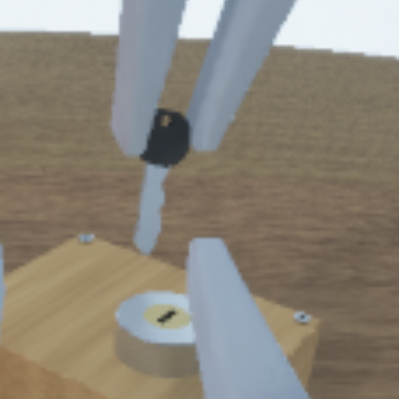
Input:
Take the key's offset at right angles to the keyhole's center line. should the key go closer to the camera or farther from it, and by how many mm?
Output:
closer to the camera, 26 mm
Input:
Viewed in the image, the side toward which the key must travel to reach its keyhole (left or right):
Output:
Right
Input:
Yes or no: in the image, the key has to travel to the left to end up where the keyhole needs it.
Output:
No
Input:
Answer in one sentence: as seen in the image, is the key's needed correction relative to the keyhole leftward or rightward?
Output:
Its needed correction is rightward.
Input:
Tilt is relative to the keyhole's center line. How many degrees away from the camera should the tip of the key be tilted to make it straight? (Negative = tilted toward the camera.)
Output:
17°
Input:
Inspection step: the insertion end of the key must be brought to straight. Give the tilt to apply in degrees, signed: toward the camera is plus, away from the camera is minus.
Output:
-17°
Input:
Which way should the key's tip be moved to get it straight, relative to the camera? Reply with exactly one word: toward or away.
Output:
away
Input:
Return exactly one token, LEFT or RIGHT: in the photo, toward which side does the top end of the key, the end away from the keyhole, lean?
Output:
RIGHT
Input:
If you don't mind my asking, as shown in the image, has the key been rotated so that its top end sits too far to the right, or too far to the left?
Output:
Its top end sits 3° too far to the right.
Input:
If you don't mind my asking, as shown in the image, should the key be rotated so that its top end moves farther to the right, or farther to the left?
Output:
Its top end should move 3° farther to the left.
